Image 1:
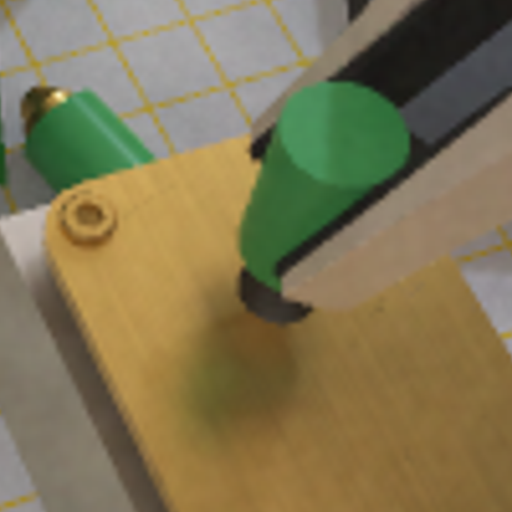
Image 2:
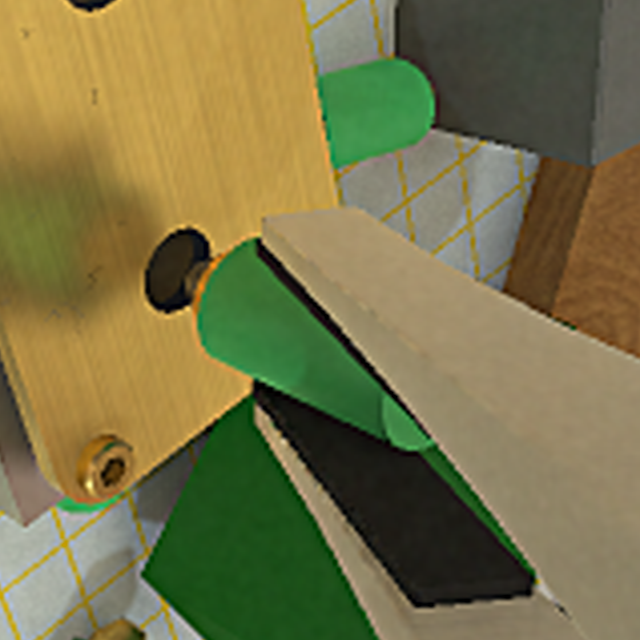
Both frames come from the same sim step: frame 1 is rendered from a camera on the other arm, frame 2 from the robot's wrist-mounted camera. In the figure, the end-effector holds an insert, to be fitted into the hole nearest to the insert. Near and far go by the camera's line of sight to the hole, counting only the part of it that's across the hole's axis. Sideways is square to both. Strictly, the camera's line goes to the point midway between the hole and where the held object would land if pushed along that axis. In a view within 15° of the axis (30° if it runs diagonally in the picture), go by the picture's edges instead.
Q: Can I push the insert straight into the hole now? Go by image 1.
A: Yes. It's lined up and straight, so push it straight in.
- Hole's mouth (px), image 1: x=277, y=289
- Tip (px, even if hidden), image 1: x=283, y=275
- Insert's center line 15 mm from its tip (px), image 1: x=315, y=201
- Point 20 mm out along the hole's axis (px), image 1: x=319, y=191
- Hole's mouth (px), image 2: x=178, y=270
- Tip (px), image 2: x=198, y=279
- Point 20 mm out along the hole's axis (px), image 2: x=338, y=336
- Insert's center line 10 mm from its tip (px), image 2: x=276, y=312
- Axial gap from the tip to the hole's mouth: 2.9 mm
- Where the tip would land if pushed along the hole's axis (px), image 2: x=177, y=271
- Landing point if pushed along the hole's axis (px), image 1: x=277, y=288
